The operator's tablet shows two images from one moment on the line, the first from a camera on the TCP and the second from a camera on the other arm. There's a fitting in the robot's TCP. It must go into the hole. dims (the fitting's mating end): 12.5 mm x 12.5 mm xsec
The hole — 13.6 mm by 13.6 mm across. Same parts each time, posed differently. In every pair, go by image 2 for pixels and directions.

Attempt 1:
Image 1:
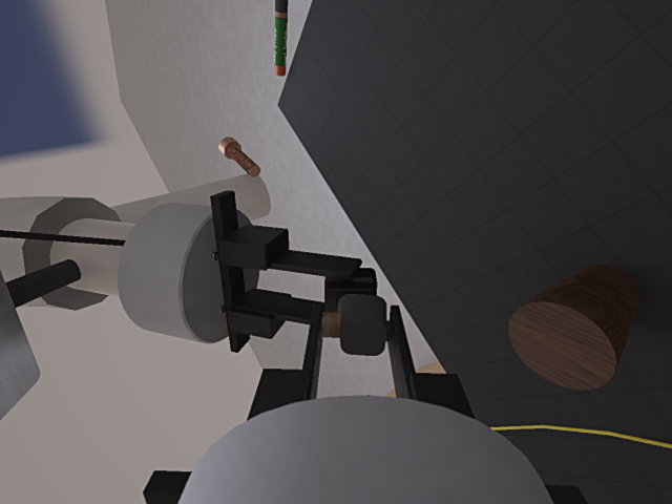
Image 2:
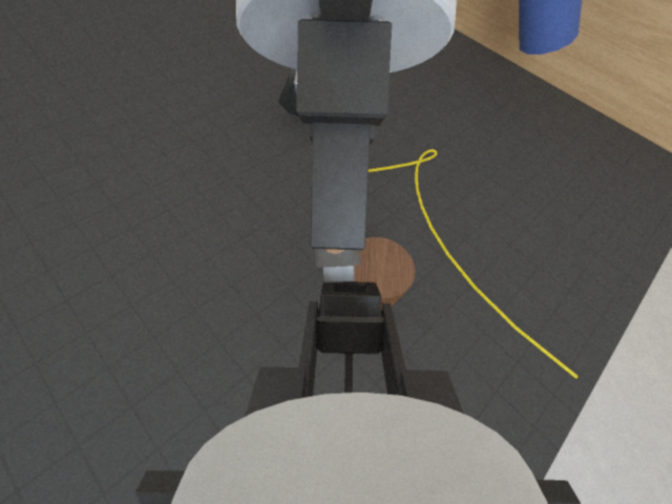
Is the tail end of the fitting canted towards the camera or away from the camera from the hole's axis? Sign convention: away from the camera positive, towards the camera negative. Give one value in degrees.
-1
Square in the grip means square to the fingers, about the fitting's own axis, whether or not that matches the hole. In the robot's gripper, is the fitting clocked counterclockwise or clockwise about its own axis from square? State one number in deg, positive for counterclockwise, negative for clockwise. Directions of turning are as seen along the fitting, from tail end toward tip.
-2
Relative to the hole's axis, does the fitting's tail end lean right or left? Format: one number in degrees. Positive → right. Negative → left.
-4
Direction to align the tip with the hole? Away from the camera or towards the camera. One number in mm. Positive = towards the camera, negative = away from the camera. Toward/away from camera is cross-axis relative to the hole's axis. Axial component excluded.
5.1
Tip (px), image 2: (339, 278)
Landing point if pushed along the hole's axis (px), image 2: (339, 284)
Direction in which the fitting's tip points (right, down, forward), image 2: [0.06, 0.99, 0.16]

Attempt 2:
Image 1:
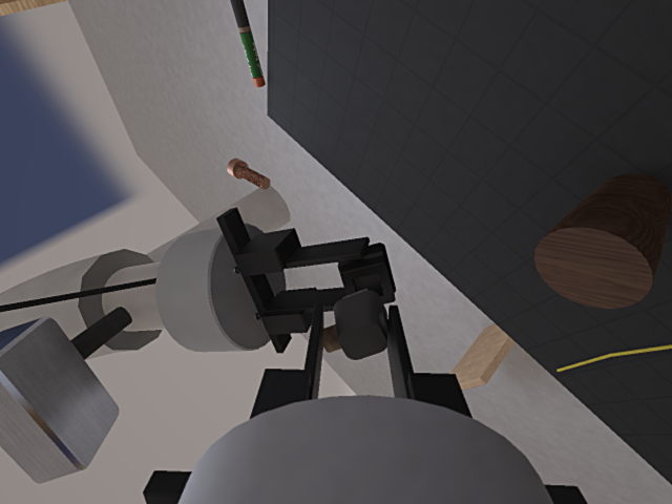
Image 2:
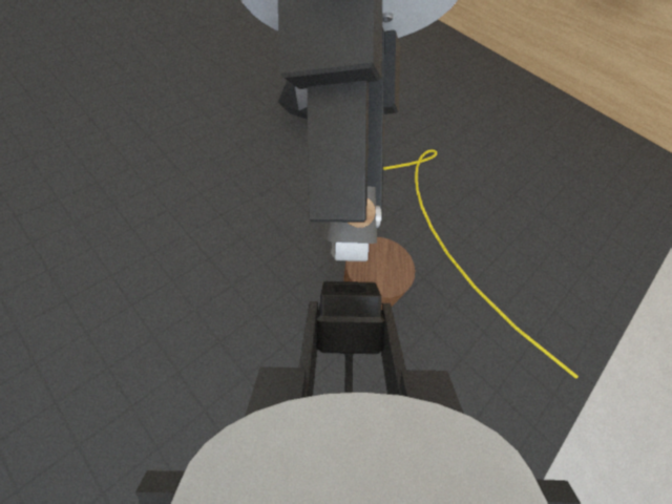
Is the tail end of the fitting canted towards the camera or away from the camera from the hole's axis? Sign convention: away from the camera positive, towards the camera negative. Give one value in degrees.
0
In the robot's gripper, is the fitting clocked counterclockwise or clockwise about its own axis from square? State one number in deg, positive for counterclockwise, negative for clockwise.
25
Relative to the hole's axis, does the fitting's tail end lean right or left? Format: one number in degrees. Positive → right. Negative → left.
2
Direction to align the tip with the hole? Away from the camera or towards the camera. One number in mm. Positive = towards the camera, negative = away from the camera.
-4.8
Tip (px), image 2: (348, 258)
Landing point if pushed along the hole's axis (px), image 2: (347, 290)
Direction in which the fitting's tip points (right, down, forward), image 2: [-0.05, 0.99, 0.15]

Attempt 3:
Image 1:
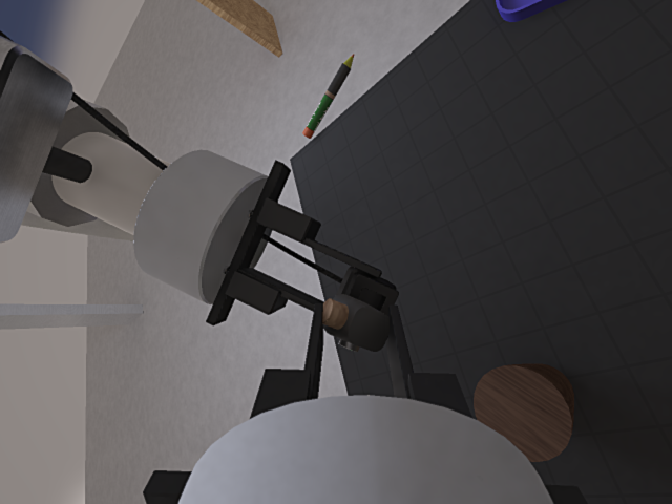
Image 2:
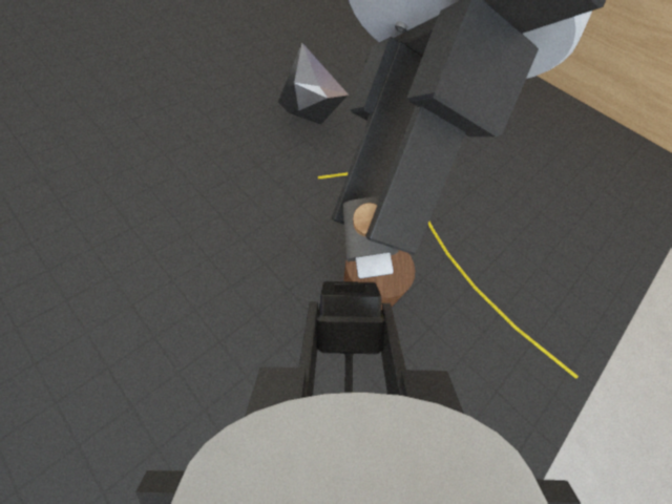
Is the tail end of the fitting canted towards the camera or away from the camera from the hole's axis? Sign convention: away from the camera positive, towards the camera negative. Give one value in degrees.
14
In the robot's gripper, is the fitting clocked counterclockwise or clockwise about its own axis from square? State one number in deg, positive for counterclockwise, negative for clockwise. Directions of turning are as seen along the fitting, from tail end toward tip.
-23
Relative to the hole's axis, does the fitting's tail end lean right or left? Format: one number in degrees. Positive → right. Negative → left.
-10
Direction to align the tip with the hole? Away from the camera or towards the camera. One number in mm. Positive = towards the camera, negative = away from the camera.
-12.2
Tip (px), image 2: (374, 276)
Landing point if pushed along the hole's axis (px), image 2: (374, 296)
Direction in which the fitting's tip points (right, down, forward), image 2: [0.15, 0.98, -0.10]

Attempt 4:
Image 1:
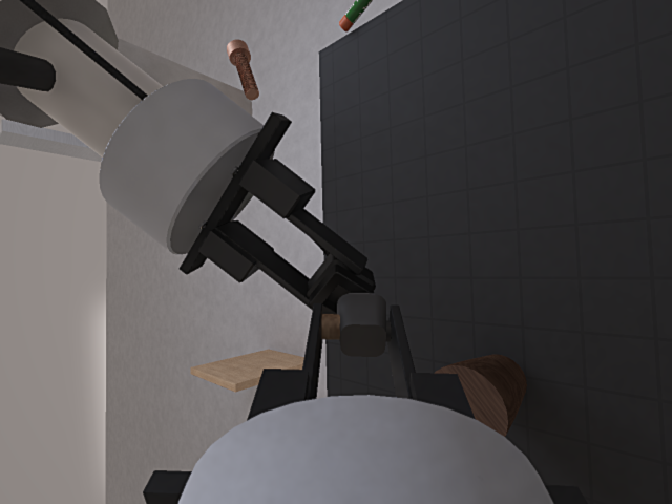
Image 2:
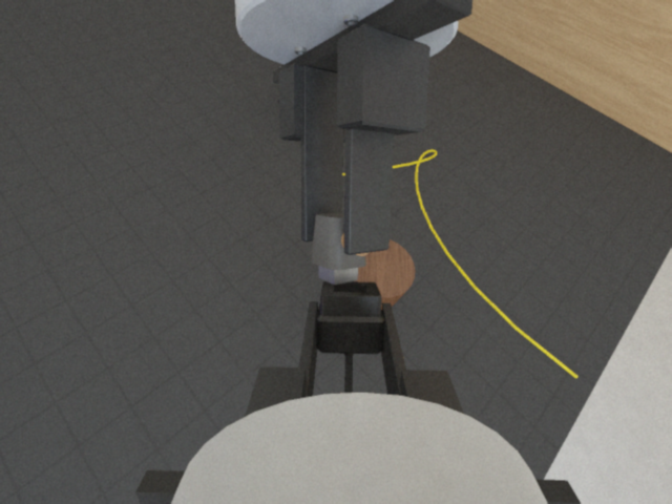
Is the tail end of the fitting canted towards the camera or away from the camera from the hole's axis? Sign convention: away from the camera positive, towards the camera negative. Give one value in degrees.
-3
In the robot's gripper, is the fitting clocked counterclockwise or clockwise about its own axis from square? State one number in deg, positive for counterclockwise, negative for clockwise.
0
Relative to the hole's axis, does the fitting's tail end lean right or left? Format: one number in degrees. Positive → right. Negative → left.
0
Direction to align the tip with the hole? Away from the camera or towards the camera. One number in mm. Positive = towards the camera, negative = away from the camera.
7.5
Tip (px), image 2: (337, 279)
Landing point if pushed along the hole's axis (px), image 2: (337, 283)
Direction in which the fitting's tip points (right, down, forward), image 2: [-0.01, 0.98, 0.20]

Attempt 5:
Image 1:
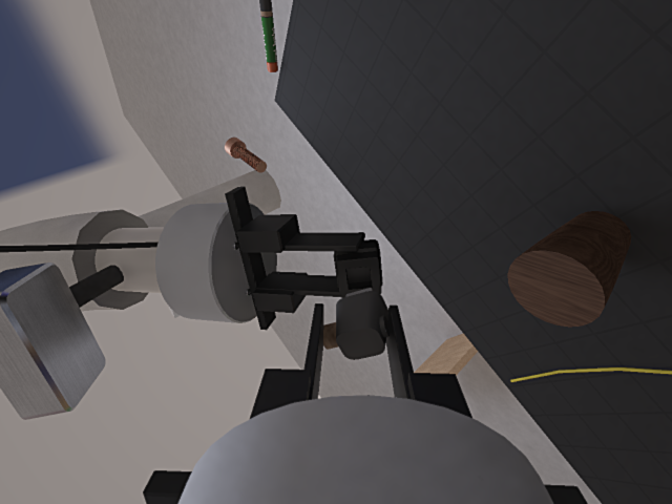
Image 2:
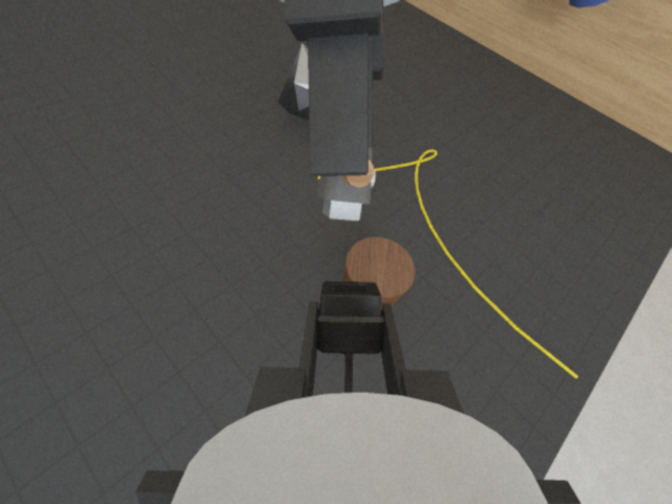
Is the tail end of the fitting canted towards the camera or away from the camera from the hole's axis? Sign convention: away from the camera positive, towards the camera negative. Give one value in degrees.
-5
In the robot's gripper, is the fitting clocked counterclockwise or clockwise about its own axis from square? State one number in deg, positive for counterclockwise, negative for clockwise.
24
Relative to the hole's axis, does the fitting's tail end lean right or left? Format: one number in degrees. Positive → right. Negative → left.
6
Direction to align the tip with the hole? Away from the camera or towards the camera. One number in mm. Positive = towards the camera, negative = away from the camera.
1.6
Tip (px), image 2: (340, 217)
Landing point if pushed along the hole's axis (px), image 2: (339, 286)
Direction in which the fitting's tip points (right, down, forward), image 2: [-0.12, 0.96, 0.24]
